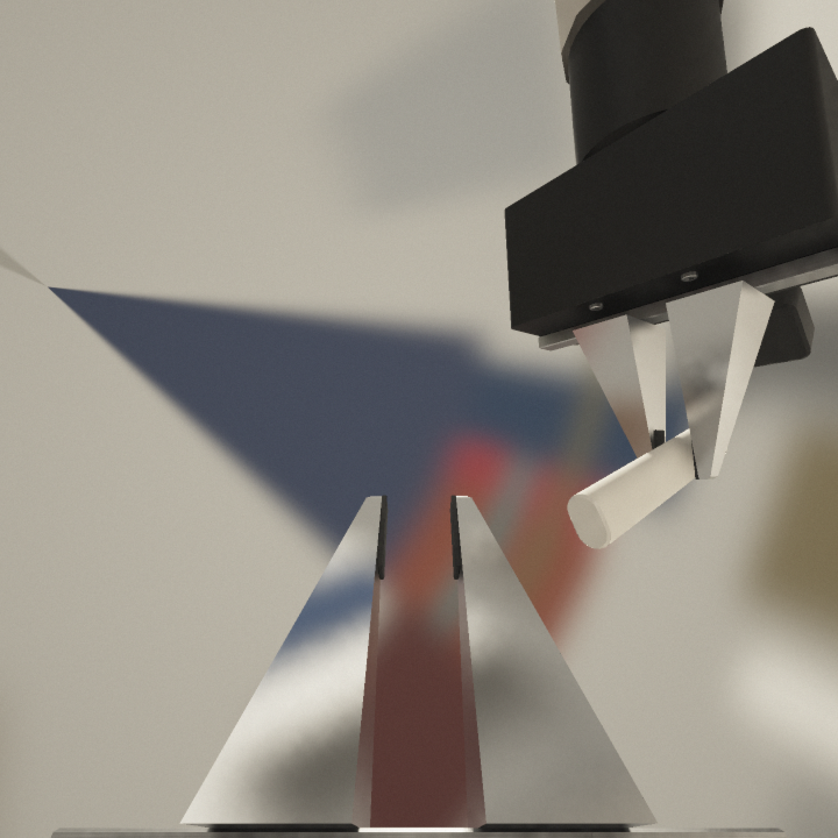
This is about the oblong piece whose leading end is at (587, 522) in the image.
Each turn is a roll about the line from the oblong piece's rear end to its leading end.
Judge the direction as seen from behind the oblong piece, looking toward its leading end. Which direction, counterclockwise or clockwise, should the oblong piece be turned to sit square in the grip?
counterclockwise
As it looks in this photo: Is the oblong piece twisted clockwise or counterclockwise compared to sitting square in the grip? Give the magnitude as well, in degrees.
counterclockwise, 12.8 degrees
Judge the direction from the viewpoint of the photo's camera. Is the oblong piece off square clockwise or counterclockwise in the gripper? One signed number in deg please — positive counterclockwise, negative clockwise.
12.8
